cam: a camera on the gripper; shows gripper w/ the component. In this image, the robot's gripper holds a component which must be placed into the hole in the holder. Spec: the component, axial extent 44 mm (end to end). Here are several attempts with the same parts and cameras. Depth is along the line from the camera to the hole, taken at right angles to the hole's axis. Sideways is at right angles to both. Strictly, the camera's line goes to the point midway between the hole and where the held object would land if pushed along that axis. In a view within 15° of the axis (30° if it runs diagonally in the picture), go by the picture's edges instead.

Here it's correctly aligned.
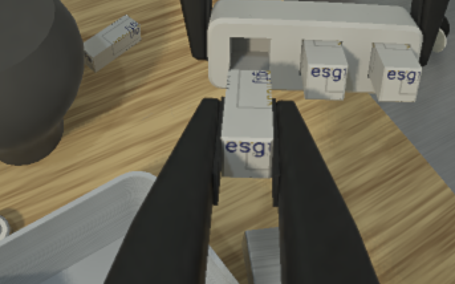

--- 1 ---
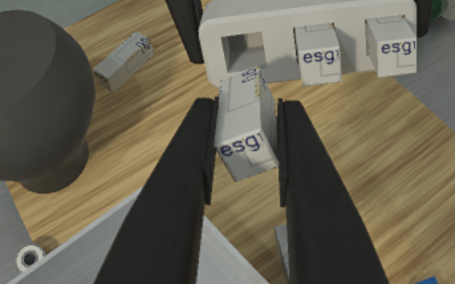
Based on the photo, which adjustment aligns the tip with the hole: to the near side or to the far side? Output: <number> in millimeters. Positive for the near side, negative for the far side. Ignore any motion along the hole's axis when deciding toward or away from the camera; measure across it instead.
2.1
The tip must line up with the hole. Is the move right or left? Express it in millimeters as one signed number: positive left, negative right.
1.9
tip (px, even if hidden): (247, 89)
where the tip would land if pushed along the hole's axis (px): (248, 57)

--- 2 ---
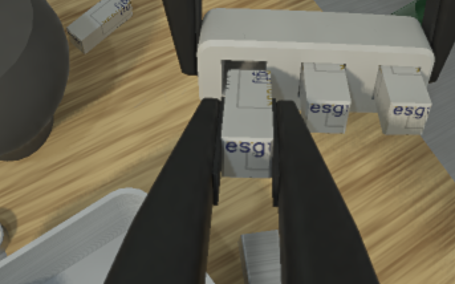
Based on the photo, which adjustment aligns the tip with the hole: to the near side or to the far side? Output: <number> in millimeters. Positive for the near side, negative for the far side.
0.0
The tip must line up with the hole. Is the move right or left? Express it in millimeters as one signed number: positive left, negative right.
2.0
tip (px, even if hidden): (248, 87)
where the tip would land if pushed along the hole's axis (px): (249, 78)

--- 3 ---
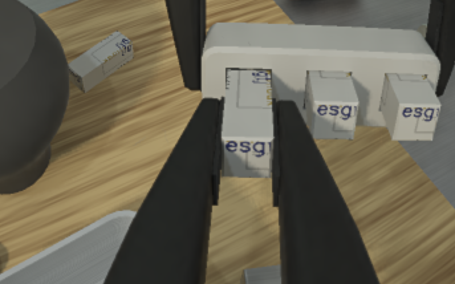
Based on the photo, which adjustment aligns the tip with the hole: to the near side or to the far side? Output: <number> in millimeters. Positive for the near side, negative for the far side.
-0.5
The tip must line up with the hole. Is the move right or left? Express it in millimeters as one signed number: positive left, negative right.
0.0
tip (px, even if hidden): (248, 87)
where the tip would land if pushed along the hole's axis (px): (248, 87)

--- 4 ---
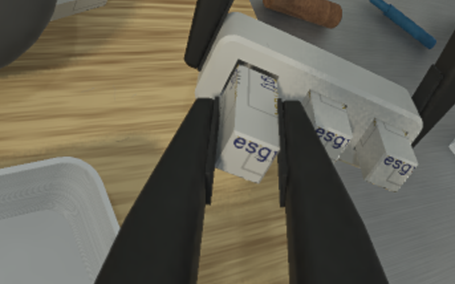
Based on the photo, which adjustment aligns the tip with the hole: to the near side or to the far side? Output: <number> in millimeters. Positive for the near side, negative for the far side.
-0.2
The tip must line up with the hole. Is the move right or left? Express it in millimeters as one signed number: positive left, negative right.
-0.1
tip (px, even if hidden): (248, 87)
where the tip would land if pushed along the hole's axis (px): (248, 85)

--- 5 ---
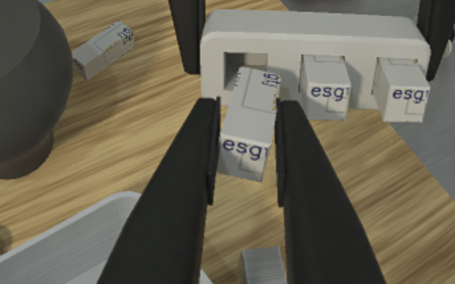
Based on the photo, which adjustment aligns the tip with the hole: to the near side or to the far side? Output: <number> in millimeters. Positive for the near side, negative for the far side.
0.5
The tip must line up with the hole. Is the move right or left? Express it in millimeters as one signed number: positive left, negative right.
4.7
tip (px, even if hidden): (257, 87)
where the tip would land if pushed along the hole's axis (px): (257, 73)

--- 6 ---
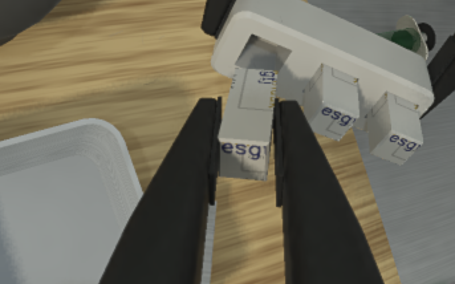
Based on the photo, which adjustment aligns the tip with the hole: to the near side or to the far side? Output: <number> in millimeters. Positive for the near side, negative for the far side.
3.8
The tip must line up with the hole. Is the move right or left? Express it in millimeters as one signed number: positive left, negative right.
-1.1
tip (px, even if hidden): (256, 86)
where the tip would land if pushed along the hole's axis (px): (258, 65)

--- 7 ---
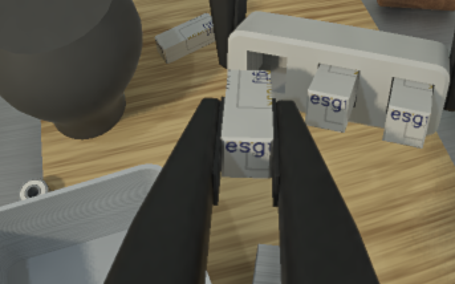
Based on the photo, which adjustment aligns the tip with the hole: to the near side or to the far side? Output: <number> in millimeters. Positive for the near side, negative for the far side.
-4.1
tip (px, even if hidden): (248, 87)
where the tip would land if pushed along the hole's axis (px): (266, 62)
